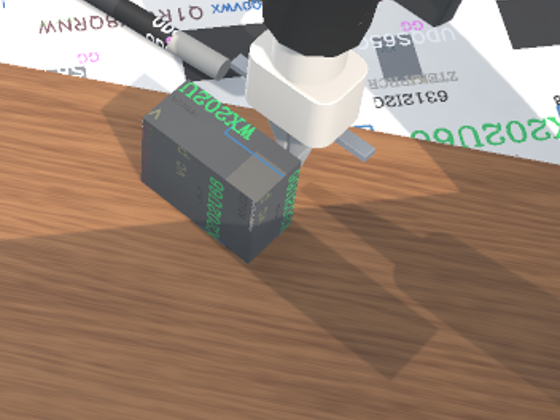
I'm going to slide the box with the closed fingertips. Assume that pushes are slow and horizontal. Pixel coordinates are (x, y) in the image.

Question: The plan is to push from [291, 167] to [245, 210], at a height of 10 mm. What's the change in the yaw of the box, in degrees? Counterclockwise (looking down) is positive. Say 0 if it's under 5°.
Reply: -14
